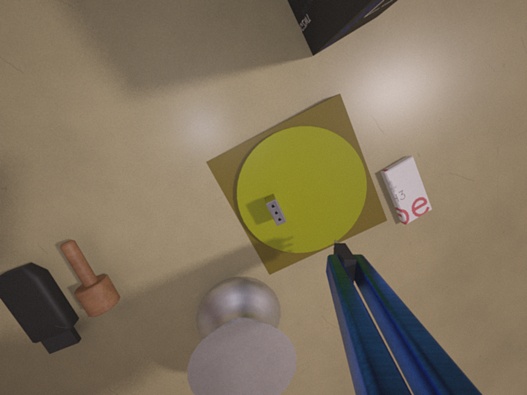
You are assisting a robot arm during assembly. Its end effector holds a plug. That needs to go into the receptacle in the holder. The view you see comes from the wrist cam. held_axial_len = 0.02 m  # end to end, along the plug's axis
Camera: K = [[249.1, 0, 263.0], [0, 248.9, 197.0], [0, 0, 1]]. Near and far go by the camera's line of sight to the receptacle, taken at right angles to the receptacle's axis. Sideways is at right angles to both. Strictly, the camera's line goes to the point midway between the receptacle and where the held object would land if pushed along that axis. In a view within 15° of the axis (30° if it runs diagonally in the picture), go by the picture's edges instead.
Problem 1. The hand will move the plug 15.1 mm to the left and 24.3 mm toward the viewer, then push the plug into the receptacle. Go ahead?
No. Tilt the plug's rear end 4° to the right and 2° away from the viewer, pivoting on its tip. Twist it 26° anticlockwise, as seen from its rear end. Then make that move, and push it straight in.
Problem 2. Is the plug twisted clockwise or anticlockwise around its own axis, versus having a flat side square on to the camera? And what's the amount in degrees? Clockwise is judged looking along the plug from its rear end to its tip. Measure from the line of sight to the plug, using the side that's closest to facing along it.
clockwise, 30°
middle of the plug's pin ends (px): (334, 248)
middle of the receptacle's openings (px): (276, 213)
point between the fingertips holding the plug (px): (343, 262)
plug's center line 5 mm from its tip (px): (337, 253)
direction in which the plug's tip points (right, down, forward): [0.02, -0.27, 0.96]
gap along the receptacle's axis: 7.1 mm
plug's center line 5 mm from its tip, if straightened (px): (338, 253)
